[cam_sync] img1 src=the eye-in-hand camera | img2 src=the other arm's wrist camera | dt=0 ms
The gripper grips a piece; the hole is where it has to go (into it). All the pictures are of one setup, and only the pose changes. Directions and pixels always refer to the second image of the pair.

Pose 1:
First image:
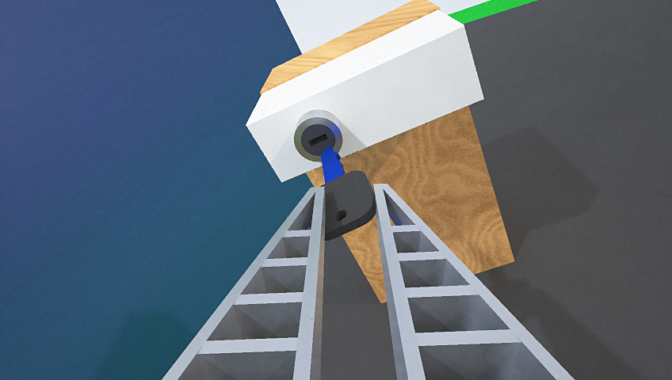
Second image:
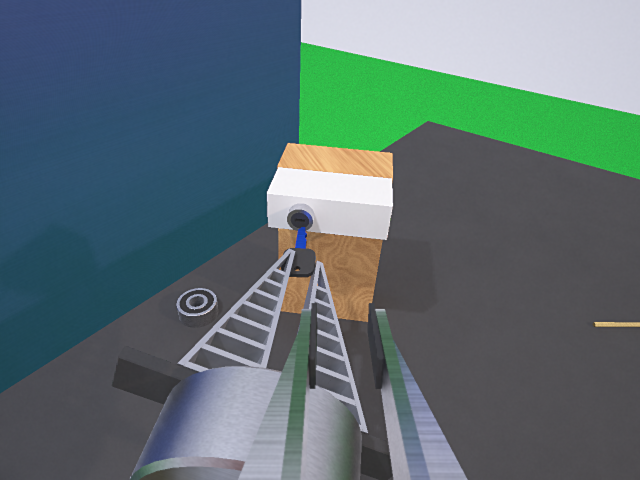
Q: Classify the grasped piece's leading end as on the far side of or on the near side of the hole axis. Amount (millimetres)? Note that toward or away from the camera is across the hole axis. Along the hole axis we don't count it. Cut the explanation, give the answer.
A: Far side, 2.6 mm

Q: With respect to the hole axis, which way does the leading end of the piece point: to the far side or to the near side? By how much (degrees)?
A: Near side, 10°

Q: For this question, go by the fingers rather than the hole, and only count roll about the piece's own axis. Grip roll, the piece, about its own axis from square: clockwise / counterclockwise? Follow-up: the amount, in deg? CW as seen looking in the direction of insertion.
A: Counterclockwise, 25°

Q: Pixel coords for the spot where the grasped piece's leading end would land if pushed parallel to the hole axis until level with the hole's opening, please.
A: [304, 225]

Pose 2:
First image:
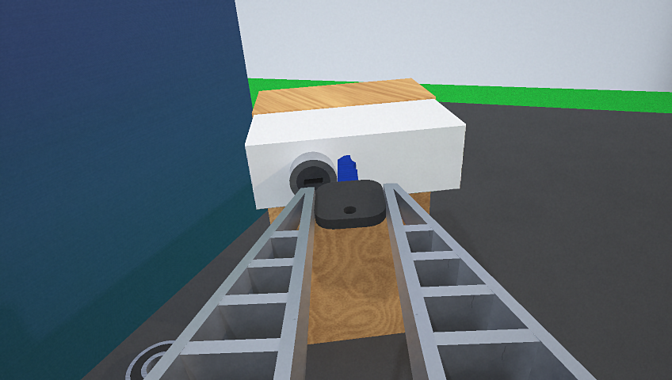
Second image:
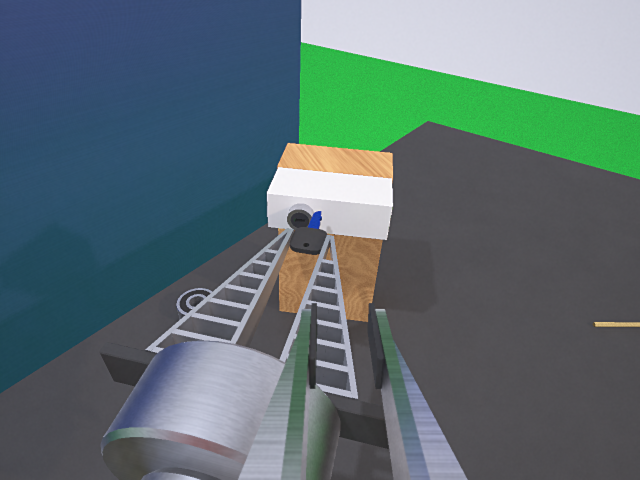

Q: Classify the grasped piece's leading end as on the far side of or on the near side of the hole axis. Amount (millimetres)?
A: Near side, 11.0 mm

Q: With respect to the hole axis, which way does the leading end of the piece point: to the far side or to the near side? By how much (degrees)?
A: Near side, 5°

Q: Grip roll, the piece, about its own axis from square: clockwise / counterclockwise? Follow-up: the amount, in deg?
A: Counterclockwise, 2°

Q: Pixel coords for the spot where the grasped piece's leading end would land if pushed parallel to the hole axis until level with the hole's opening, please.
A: [319, 212]

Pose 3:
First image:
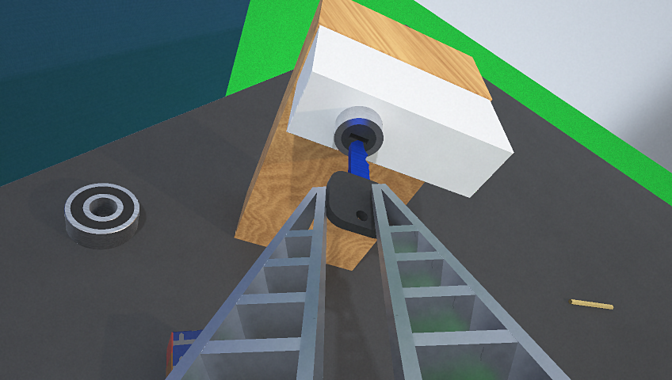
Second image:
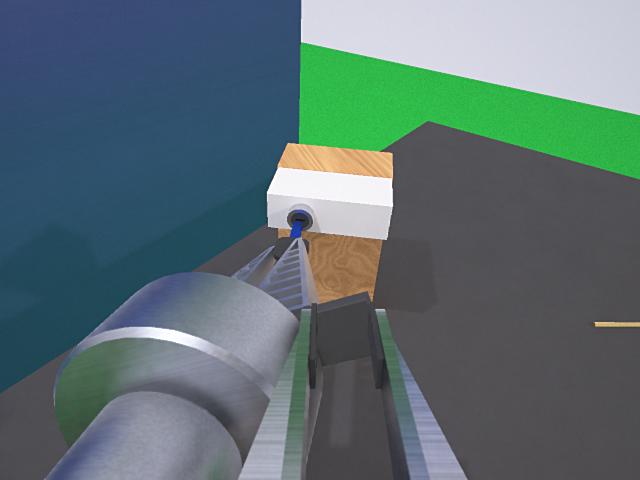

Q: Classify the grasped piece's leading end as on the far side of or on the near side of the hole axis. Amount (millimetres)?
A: 0.0 mm

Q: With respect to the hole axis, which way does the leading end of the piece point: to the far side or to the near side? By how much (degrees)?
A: 0°

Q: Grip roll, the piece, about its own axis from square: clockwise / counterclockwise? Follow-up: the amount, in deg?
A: Clockwise, 27°

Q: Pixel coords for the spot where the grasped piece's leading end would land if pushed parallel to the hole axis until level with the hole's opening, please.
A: [300, 220]

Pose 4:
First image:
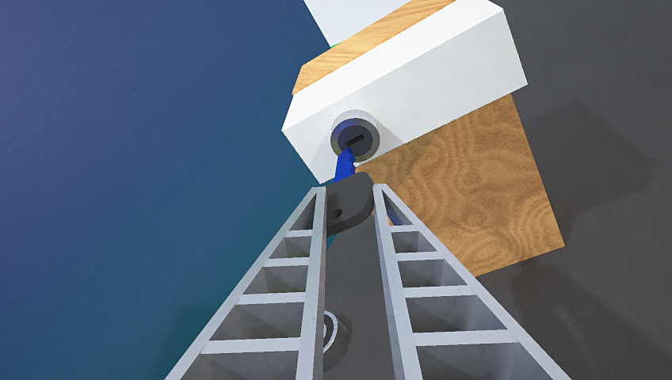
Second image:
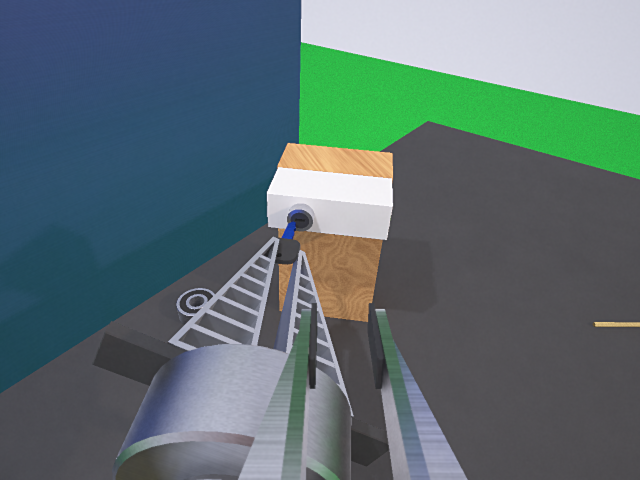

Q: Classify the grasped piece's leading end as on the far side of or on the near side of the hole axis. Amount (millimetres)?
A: Far side, 2.3 mm

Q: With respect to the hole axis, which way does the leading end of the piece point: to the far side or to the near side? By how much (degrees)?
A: Near side, 3°

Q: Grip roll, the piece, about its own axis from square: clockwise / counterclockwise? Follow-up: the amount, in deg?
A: Counterclockwise, 30°

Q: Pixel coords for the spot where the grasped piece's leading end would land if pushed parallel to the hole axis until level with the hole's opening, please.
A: [294, 221]

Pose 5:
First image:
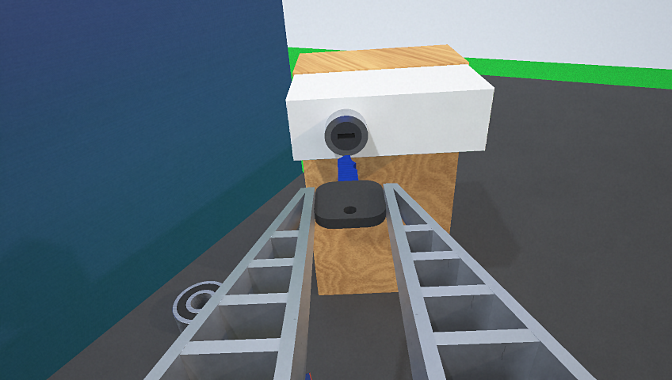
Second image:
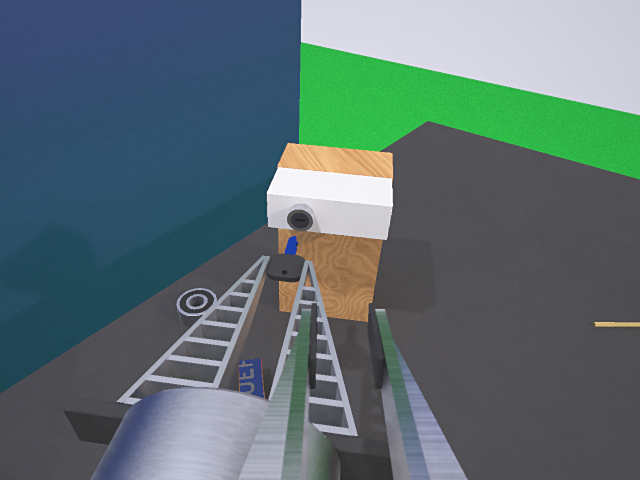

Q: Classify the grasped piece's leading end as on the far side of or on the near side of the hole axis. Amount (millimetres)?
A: 0.0 mm

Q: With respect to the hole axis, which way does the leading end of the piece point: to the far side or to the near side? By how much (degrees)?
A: 0°

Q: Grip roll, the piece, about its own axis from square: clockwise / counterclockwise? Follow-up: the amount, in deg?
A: 0°

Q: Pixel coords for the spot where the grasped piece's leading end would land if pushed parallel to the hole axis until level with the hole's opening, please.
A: [299, 220]

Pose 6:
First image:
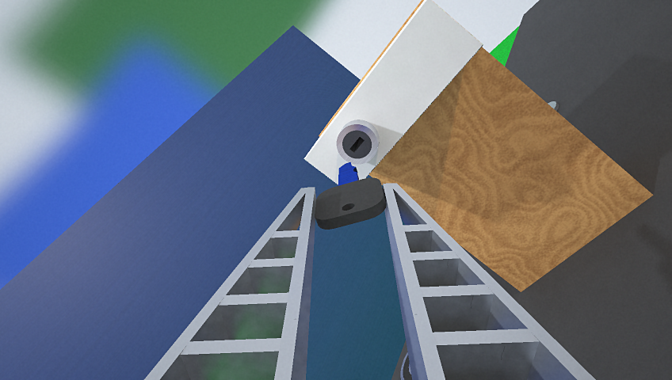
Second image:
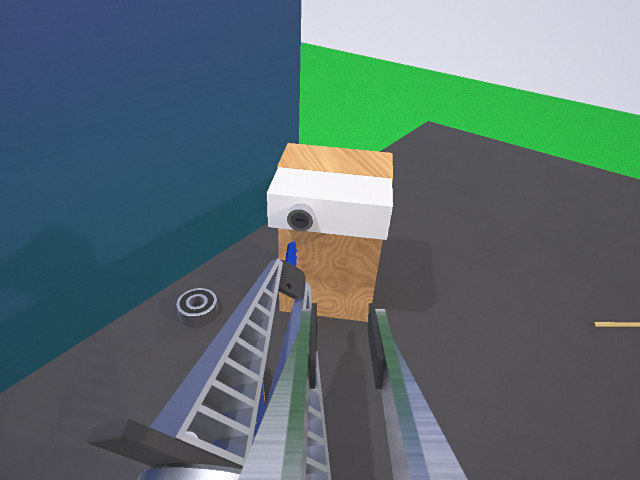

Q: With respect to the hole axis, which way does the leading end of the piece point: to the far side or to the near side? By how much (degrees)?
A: Near side, 6°

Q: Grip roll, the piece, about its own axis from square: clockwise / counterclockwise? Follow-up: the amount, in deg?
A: Counterclockwise, 14°

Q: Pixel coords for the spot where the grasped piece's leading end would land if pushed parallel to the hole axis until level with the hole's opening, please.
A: [300, 220]
